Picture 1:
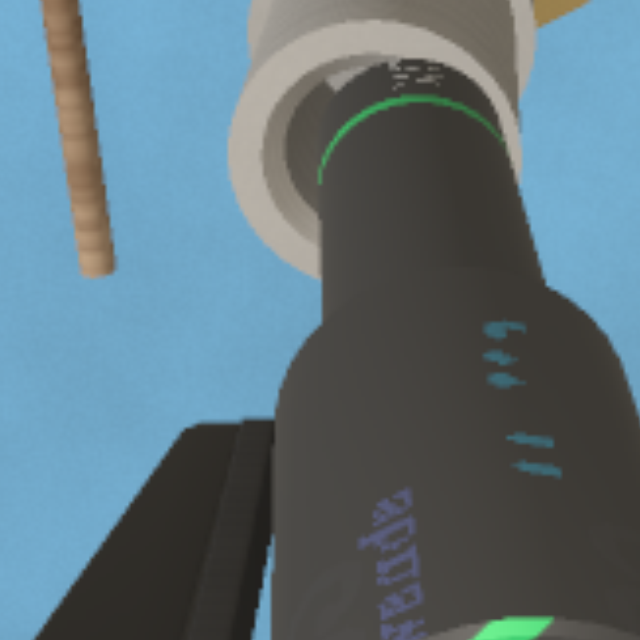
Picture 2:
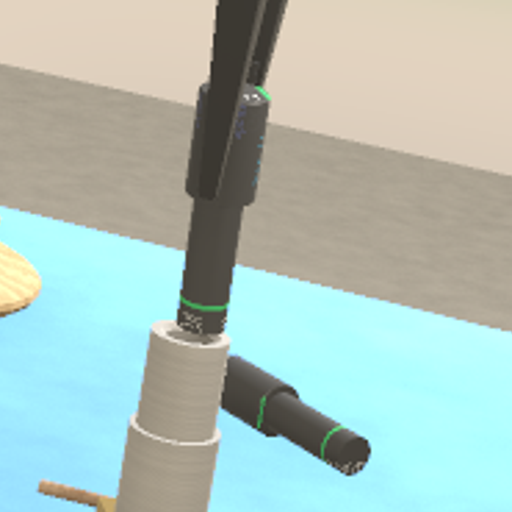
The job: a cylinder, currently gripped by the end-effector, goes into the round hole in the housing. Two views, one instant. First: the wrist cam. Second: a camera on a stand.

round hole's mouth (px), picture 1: (374, 160)
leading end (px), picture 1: (410, 146)
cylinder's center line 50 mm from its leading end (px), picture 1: (465, 496)
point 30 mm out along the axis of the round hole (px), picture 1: (350, 333)
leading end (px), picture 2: (200, 325)
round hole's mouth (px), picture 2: (190, 333)
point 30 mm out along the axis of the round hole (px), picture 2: (206, 239)
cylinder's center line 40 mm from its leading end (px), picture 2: (218, 202)
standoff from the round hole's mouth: 4 mm
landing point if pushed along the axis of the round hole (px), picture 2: (198, 338)
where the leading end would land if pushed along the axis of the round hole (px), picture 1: (412, 126)

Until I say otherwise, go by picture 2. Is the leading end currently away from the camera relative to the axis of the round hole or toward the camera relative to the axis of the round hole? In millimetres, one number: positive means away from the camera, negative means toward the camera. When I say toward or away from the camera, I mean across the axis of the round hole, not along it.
-4

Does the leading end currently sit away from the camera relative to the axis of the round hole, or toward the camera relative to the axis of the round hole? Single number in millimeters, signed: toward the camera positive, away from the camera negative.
4

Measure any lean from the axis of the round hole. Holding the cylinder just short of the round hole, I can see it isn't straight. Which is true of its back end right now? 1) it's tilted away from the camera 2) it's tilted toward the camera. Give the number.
2

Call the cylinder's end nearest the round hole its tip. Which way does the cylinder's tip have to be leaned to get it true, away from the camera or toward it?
Toward
